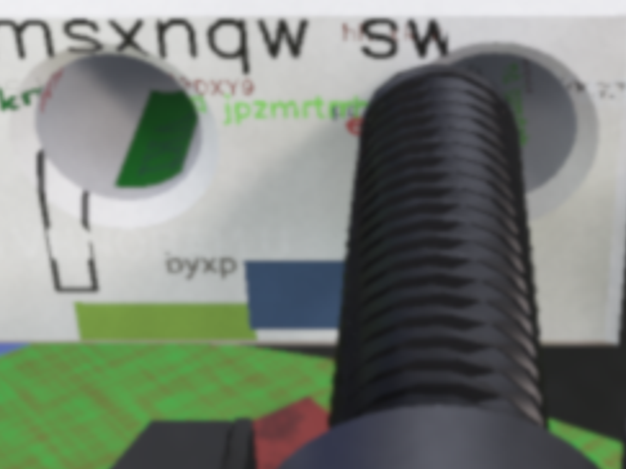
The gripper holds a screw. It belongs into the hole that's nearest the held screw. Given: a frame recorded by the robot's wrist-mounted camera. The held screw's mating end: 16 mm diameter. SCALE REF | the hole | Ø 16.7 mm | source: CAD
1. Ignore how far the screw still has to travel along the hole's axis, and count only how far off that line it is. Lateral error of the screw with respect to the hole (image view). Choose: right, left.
Left

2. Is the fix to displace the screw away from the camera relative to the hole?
Yes

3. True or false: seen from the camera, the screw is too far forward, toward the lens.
True
